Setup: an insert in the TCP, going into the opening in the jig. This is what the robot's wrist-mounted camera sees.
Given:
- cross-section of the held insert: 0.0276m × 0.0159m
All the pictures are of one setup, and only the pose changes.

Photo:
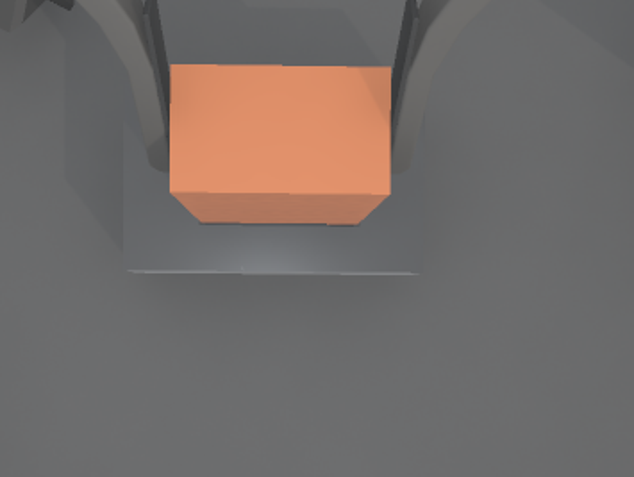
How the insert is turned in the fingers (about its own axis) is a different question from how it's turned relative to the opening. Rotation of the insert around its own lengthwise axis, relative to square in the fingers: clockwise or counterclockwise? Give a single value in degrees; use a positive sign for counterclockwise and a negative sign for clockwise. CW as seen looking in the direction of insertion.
0.0

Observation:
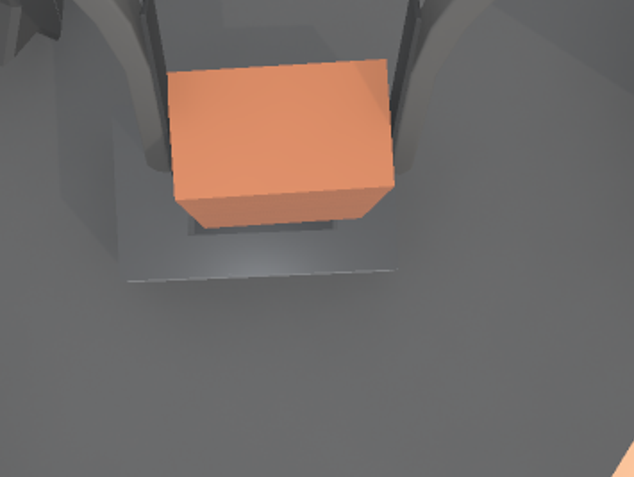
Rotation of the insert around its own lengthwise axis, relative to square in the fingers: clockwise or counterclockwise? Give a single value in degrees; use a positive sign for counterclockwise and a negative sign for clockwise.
+4.3

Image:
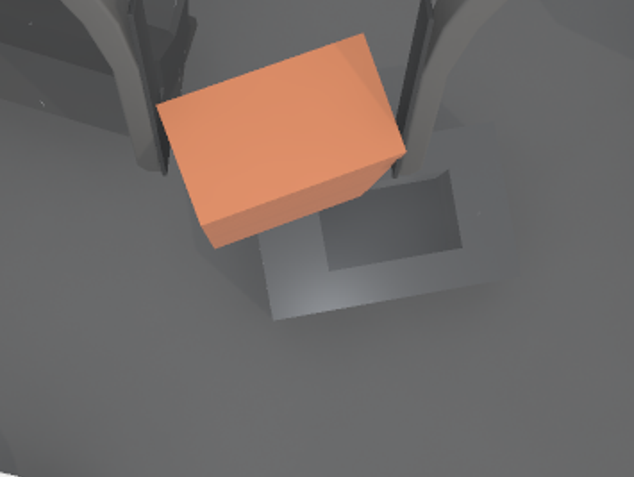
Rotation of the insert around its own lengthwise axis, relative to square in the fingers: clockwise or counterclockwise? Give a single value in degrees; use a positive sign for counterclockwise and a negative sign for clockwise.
+20.8

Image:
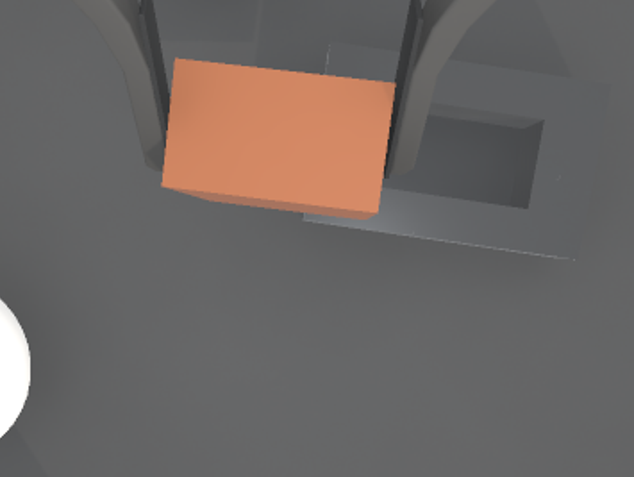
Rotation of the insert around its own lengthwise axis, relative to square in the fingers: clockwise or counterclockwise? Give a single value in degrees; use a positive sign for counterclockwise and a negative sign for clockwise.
-6.6

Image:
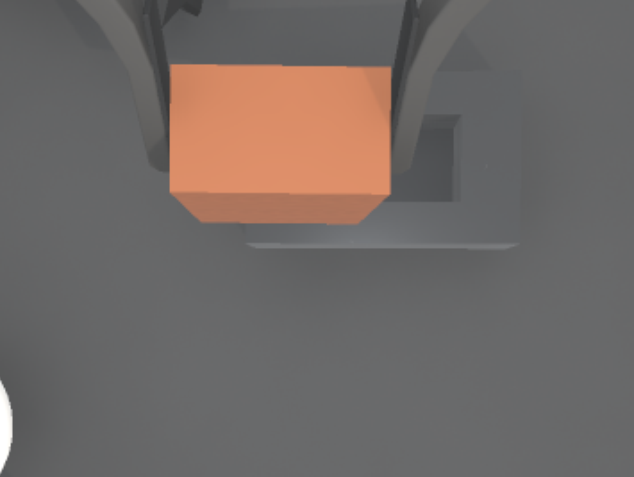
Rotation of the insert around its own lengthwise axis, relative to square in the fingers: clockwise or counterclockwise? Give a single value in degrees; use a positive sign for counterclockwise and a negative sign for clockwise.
0.0

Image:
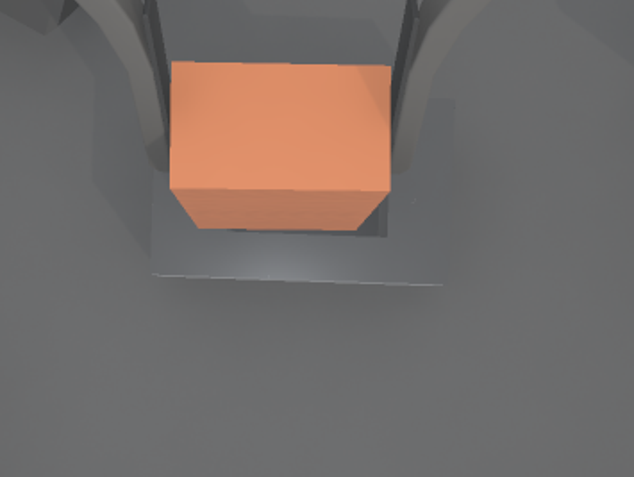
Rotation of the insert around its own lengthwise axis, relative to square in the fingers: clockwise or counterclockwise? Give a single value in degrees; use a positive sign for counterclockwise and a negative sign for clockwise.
0.0
